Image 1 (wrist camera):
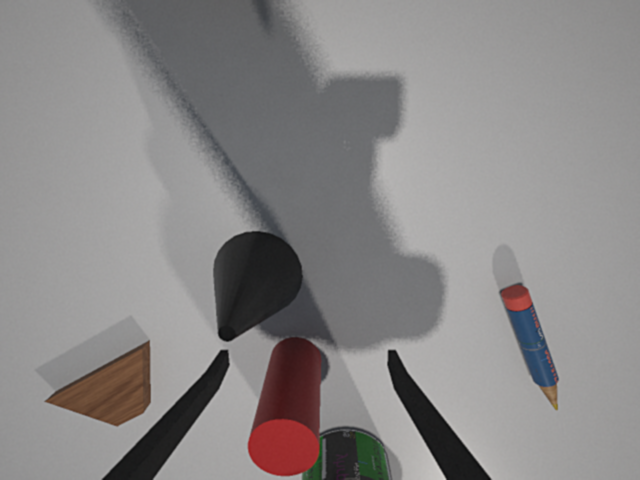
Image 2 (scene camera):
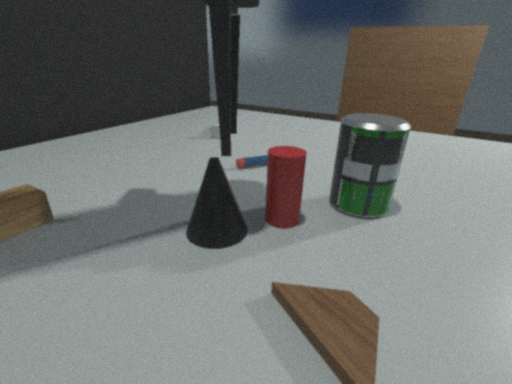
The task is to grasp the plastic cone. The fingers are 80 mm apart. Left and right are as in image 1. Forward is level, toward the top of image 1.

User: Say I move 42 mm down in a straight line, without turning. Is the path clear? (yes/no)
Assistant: no
